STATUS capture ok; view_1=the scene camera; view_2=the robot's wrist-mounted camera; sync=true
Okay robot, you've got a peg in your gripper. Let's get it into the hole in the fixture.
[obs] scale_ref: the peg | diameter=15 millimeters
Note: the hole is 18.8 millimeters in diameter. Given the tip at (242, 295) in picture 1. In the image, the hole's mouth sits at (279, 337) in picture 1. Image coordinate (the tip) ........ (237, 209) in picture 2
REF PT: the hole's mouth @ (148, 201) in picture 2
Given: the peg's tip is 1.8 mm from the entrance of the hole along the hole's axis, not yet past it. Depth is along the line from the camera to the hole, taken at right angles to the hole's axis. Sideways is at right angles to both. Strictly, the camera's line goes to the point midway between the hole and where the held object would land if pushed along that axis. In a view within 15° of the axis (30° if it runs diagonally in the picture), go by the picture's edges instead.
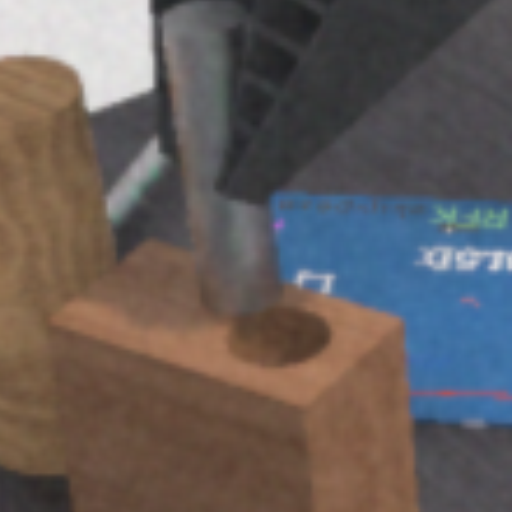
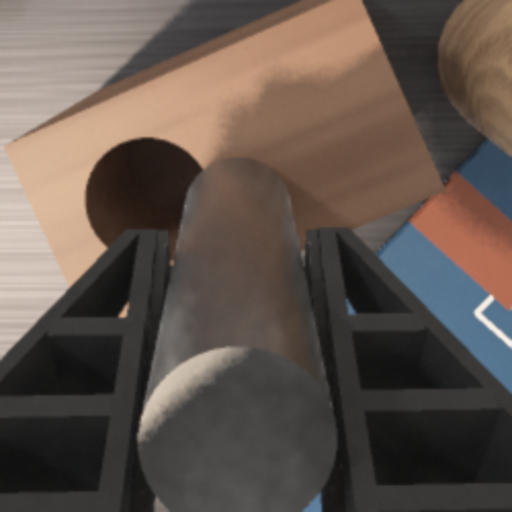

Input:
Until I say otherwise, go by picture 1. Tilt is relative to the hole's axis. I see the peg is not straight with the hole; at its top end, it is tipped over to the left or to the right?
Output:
It is tipped to the left.
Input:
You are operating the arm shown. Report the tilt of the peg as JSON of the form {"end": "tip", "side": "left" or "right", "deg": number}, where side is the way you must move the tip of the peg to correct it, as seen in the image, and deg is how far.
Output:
{"end": "tip", "side": "left", "deg": 2}
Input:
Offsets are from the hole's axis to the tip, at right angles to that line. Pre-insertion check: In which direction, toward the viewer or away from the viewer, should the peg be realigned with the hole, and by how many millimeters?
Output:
Toward the viewer, 11.8 mm
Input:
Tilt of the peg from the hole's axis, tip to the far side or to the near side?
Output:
near side
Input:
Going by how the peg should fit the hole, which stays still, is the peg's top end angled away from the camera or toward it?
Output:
The top end is angled 6 degrees away from the camera.
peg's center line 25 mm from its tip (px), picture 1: (224, 169)
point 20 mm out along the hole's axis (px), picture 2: (113, 250)
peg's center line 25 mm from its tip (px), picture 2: (237, 282)
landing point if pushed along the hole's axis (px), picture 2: (239, 205)
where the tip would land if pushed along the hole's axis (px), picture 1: (242, 303)
